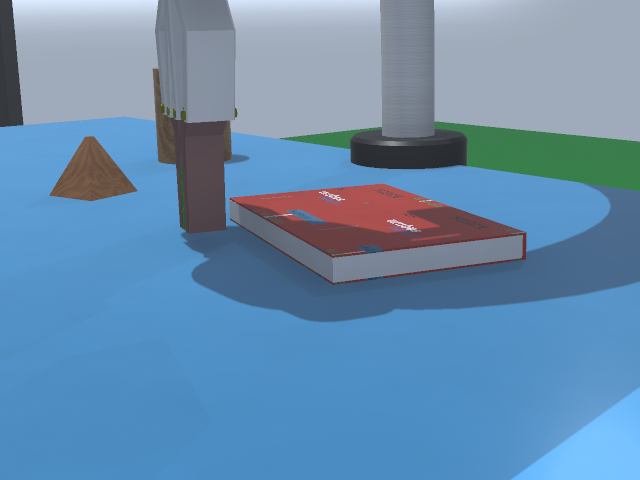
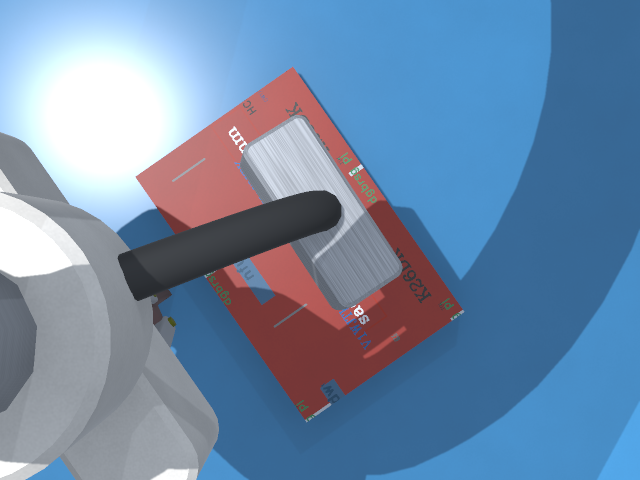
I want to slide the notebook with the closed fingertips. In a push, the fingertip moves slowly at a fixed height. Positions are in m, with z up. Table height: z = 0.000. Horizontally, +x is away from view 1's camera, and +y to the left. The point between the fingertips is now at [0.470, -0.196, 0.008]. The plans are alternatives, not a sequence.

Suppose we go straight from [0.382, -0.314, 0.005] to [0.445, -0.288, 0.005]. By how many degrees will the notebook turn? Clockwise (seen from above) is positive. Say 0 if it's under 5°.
0

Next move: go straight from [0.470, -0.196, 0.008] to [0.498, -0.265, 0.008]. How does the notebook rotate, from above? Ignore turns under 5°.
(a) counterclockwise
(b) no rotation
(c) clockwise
c

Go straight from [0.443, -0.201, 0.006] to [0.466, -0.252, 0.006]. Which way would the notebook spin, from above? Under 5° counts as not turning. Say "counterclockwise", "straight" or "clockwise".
straight

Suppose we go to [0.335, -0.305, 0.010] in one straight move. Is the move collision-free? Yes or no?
No

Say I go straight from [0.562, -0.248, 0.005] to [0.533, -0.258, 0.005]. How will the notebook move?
It slides along with almost no turn.

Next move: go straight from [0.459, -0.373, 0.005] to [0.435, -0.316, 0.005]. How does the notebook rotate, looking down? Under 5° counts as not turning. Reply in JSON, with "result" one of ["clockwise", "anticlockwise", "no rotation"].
{"result": "clockwise"}

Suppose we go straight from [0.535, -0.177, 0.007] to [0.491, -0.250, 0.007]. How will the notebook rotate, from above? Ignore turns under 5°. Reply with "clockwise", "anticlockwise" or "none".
clockwise

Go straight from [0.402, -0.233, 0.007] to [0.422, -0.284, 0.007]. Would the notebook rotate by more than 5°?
Yes.

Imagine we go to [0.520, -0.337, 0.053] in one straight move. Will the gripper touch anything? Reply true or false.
false

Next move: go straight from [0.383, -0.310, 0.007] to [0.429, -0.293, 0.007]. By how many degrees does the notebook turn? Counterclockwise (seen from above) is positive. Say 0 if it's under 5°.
0

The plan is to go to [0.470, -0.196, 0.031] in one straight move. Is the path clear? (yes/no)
yes

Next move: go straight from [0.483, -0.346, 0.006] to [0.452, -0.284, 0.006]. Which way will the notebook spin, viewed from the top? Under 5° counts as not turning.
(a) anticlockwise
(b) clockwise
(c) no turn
b

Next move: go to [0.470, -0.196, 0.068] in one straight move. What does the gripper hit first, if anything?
Nothing
